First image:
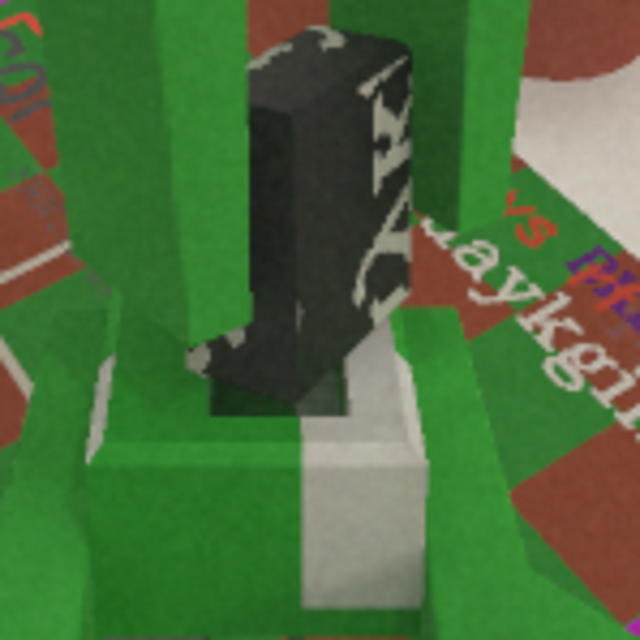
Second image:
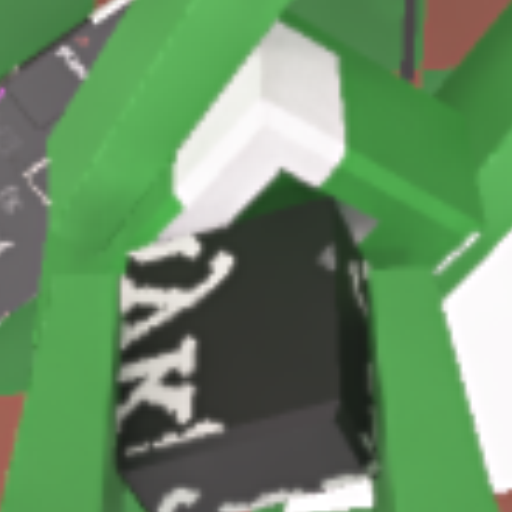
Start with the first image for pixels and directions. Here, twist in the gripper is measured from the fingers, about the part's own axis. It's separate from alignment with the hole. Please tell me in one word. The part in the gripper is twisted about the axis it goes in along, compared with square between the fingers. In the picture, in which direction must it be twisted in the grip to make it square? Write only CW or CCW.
CW
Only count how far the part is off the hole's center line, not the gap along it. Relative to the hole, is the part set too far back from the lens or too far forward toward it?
Too far forward toward the lens, 0.8 mm.
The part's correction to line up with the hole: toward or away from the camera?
Away
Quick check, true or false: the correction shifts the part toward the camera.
False
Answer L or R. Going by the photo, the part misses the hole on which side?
R
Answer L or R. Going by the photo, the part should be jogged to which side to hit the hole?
L
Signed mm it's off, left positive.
-2.0 mm
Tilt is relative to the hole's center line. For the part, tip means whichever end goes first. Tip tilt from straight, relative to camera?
3° toward the camera.
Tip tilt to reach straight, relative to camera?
3° away from the camera.
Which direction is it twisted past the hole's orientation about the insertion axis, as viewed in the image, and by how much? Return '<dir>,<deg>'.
clockwise,32
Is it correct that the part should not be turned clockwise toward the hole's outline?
Yes
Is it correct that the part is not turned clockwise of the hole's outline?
No
